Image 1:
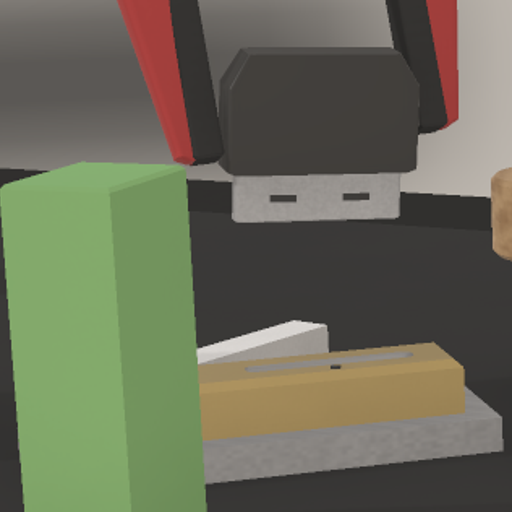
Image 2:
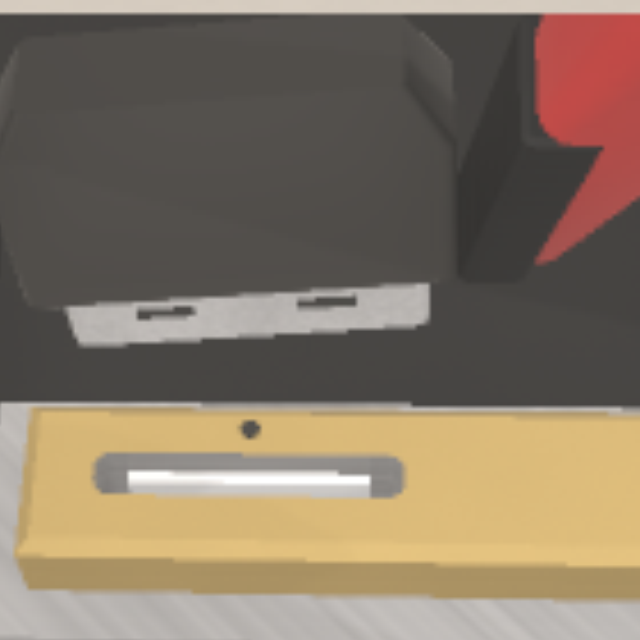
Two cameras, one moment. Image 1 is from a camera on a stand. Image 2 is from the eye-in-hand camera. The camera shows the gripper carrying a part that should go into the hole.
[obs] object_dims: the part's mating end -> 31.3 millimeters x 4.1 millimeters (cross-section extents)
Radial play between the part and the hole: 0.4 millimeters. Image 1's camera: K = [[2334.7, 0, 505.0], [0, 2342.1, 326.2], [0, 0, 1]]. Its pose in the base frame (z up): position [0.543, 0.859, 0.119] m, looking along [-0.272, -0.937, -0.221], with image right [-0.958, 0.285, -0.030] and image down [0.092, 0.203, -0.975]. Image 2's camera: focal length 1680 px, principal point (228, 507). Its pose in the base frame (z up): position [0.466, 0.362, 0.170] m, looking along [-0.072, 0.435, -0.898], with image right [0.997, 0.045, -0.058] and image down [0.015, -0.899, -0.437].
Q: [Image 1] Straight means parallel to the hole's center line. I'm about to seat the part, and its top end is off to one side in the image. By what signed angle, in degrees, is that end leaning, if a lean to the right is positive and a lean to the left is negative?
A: 4.3°

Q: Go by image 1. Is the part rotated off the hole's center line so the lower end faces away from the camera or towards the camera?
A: Away

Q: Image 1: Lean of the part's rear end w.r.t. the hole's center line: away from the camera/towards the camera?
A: Towards

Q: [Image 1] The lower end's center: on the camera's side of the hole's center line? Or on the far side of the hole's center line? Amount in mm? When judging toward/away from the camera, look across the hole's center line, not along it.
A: Camera's side, 2 mm

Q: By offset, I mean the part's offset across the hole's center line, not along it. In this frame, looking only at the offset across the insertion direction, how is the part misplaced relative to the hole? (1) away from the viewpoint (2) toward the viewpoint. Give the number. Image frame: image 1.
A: 2

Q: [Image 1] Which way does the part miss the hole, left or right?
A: left

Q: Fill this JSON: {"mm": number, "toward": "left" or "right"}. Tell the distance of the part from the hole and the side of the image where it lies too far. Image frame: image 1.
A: {"mm": 1, "toward": "left"}

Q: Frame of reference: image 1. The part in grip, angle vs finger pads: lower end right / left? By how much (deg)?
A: Left, 6.6°

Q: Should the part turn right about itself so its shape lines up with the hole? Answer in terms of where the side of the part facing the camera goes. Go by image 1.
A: No
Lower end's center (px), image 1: (316, 218)
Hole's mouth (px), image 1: (329, 361)
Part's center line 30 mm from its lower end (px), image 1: (321, 56)
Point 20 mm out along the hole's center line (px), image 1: (324, 256)
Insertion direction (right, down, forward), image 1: [0.03, 0.97, 0.22]
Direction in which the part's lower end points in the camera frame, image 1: [-0.05, 0.96, 0.27]
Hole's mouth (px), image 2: (248, 474)
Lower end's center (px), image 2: (251, 318)
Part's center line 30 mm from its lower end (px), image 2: (208, 71)
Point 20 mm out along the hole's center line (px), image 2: (237, 375)
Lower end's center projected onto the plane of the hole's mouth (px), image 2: (263, 463)
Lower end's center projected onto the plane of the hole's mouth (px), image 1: (323, 364)

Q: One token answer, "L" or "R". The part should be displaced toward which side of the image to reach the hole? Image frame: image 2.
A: L
